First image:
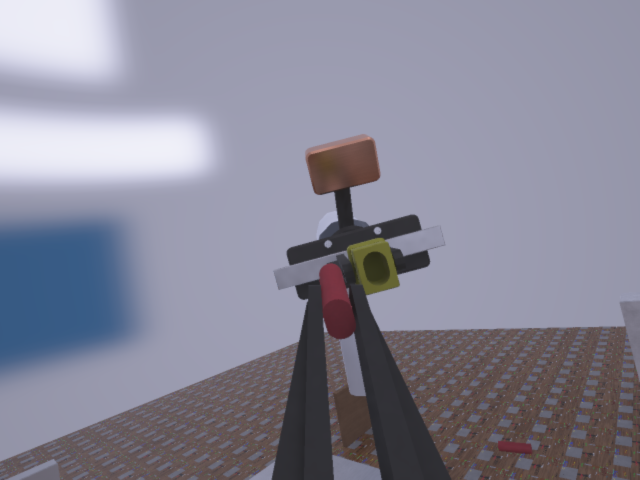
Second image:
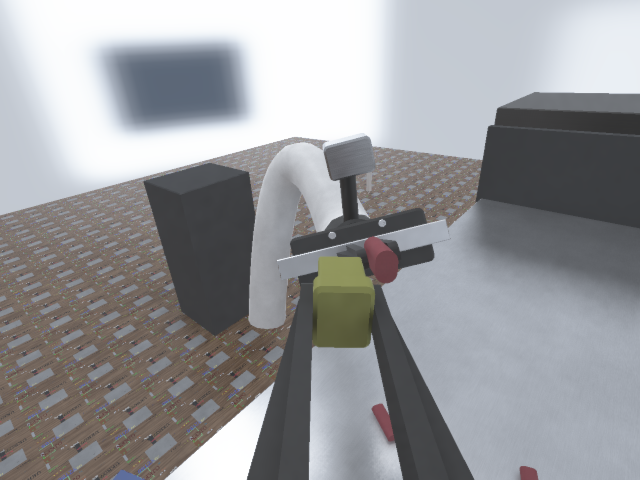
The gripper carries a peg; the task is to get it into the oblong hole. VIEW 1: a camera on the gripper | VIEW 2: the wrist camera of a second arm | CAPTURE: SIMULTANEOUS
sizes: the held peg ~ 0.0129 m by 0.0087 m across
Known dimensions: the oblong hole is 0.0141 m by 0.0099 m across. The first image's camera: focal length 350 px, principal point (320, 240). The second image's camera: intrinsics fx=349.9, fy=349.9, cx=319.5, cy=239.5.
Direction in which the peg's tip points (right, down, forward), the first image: [-0.03, -0.24, 0.97]
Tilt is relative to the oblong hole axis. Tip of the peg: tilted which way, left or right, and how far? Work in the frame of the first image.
3° to the left
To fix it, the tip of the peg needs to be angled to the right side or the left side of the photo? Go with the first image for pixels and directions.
It needs to be angled to the right side.
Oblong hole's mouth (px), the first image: (376, 268)
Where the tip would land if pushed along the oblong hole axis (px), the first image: (331, 277)
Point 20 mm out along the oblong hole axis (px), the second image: (336, 255)
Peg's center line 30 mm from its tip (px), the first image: (338, 313)
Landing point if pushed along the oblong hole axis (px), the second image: (390, 277)
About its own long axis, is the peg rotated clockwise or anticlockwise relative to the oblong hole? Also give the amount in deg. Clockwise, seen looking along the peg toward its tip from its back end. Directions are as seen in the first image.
0°
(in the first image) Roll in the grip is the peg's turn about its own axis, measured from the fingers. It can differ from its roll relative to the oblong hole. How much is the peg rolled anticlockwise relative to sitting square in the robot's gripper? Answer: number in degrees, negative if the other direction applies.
15
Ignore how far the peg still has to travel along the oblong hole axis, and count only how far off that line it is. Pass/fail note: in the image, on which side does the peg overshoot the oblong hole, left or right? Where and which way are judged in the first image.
Left
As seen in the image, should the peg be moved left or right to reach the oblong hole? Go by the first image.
Right
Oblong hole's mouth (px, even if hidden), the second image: (338, 280)
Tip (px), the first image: (331, 279)
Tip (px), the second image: (386, 267)
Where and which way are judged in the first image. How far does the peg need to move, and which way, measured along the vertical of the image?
3.5 mm toward the top
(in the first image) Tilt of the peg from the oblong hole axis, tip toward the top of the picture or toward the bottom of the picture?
Up
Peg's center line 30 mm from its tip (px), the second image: (374, 251)
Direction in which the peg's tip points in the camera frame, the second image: [0.00, 0.16, -0.99]
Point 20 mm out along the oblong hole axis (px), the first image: (384, 273)
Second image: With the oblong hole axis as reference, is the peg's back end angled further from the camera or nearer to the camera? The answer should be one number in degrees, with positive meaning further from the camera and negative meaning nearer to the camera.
14
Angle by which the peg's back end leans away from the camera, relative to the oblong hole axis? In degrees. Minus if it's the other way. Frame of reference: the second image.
14
